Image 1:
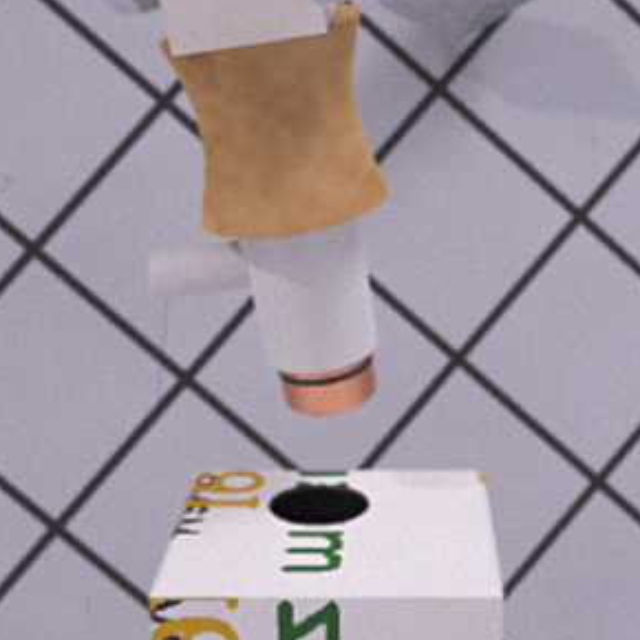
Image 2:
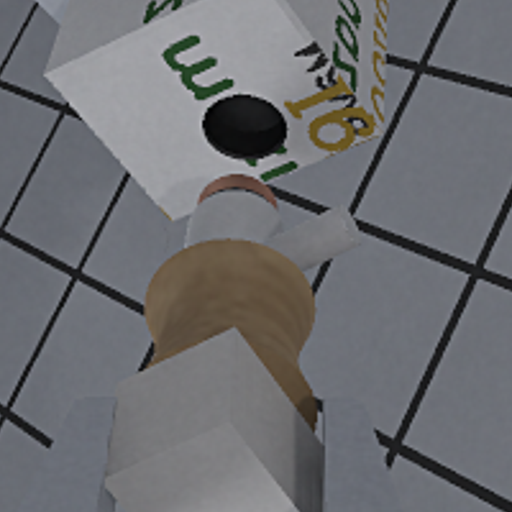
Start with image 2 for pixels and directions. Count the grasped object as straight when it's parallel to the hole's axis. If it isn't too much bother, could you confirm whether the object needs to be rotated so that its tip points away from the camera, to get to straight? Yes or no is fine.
No
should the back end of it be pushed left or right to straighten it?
left
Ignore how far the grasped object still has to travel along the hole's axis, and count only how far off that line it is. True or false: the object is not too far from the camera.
False
